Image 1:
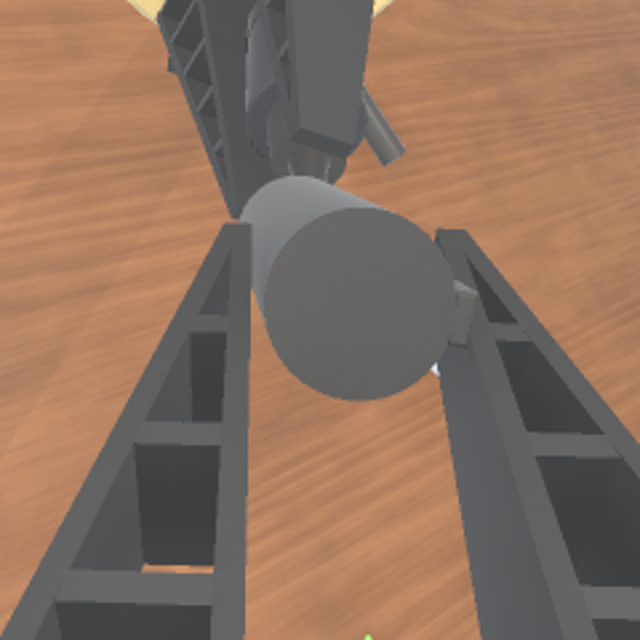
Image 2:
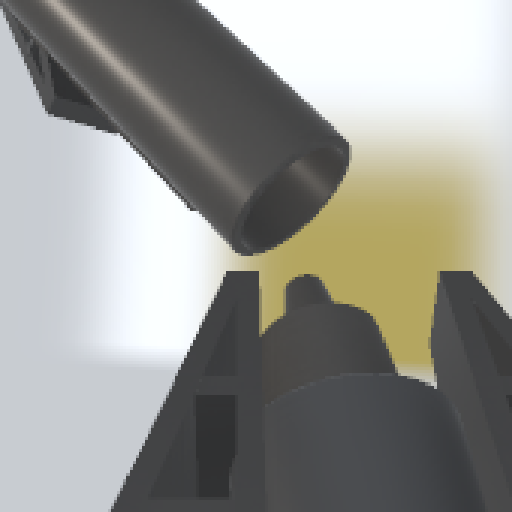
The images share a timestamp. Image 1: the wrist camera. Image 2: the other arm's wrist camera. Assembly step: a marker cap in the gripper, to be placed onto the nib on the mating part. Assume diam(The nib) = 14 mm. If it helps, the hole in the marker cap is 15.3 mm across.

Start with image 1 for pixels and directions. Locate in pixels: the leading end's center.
(297, 235)
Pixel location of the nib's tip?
(310, 190)
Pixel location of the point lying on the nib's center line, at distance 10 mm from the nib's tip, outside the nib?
(312, 231)
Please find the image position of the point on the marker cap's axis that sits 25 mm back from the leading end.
(320, 260)
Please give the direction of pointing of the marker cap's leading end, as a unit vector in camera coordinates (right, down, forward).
[-0.05, -0.01, 1.00]
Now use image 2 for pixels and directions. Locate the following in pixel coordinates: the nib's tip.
(304, 288)
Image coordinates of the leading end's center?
(294, 198)
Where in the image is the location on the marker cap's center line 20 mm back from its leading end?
(185, 90)
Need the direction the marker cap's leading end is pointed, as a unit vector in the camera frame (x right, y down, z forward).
[0.63, 0.63, -0.45]
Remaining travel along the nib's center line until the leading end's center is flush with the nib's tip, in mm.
11.3 mm
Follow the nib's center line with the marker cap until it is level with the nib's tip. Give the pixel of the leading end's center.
(313, 272)
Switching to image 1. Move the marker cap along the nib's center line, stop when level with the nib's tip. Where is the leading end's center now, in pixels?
(295, 188)
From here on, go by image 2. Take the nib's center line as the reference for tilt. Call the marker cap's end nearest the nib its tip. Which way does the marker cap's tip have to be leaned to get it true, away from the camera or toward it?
Toward
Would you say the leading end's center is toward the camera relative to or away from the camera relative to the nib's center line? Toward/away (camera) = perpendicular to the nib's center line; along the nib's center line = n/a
toward
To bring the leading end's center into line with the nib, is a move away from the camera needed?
yes
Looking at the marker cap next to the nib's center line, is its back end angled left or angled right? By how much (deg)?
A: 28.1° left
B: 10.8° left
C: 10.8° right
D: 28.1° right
A
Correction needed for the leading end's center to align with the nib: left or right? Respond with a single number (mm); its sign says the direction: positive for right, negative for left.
-1.3
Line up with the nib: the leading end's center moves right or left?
left
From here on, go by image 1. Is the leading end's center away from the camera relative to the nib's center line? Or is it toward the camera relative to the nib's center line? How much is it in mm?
0.5 mm toward
